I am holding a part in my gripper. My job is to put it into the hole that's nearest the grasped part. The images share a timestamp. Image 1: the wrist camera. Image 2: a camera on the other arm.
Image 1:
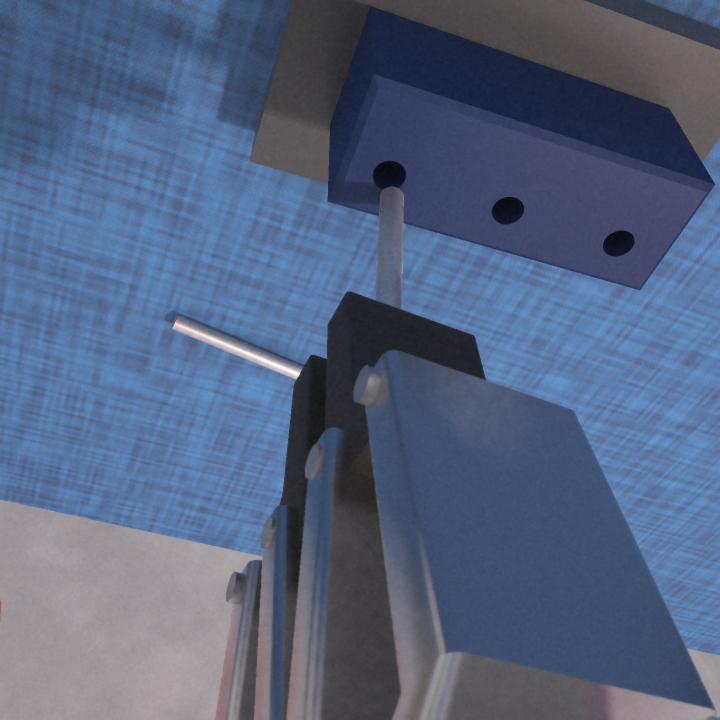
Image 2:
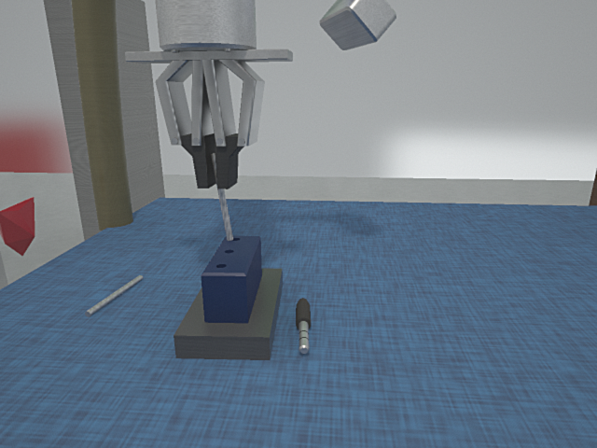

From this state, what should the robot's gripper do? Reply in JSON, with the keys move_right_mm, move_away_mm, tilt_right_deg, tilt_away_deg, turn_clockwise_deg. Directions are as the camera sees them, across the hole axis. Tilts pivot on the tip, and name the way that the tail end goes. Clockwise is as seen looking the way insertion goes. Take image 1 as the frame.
{"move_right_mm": -0.2, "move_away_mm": -4.4, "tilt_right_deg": 4, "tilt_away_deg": -6, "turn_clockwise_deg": 0}
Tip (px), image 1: [391, 196]
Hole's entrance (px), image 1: [389, 175]
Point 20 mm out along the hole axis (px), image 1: [393, 234]
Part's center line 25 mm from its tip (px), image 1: [388, 285]
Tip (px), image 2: [230, 239]
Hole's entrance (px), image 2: [235, 239]
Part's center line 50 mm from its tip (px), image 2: [217, 174]
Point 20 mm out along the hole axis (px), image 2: [234, 213]
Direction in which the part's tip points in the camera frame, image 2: [0.13, 0.95, 0.28]
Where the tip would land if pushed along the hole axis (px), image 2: [230, 240]
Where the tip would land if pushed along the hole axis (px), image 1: [391, 195]
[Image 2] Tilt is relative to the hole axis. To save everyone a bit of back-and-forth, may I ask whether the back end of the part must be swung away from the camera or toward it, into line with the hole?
Toward
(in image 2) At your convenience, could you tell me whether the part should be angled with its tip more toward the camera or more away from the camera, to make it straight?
Away
